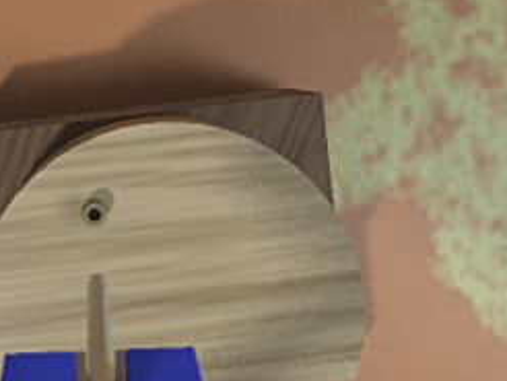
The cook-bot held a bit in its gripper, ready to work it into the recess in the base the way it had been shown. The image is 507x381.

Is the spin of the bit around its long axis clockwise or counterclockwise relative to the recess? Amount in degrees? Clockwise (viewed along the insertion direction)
Hard to tell from this view: probably between 19° clockwise and 15° counterclockwise. I'd look again from closer, or from another side.
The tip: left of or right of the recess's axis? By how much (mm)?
0.5 mm right
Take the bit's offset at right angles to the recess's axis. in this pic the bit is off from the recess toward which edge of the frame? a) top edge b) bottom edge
b
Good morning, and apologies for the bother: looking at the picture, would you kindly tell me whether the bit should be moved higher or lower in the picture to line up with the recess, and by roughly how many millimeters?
Higher, by 3.3 mm
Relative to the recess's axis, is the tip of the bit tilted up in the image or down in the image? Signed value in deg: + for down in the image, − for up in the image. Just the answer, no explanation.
-1
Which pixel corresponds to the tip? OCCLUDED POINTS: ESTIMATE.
[97, 281]
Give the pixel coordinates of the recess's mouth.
[94, 215]
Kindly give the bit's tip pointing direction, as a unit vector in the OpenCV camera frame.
[-0.05, -0.04, 1.00]
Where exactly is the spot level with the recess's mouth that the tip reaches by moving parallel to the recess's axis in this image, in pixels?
[96, 230]
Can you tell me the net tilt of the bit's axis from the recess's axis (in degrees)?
1
